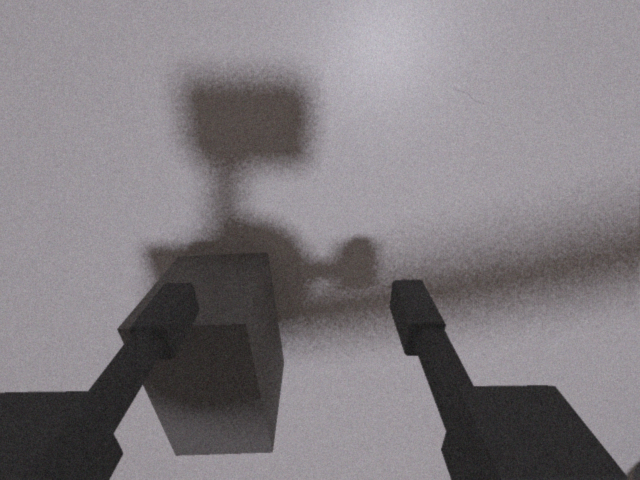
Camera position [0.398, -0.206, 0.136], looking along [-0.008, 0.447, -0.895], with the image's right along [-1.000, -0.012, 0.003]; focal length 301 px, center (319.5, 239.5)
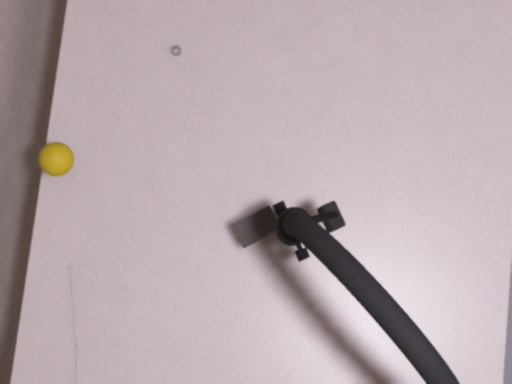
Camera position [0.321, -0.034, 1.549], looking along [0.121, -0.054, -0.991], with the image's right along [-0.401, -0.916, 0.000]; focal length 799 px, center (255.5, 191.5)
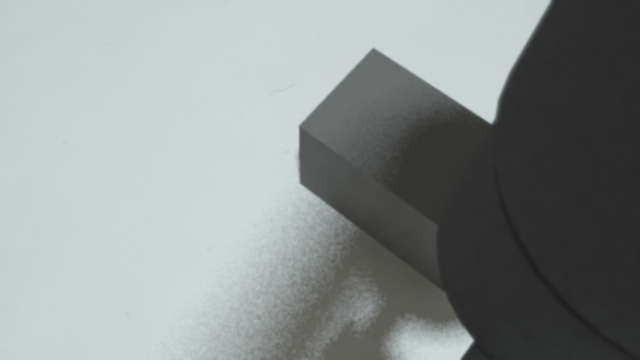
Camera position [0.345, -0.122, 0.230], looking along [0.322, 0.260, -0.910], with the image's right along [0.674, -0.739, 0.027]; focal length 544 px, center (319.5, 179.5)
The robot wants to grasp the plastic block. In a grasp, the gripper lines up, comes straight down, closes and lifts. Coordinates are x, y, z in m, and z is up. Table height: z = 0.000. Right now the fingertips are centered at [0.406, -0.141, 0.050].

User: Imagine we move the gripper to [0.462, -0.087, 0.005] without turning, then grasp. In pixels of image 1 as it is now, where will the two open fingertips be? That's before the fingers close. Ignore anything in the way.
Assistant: [144, 324] and [264, 323]

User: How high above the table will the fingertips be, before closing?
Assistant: 0.005 m

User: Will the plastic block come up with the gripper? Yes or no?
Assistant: No

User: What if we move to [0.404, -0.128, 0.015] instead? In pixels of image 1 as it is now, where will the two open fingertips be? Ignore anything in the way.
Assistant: [234, 275] and [376, 272]

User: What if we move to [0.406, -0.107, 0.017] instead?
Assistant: [233, 311] and [368, 309]
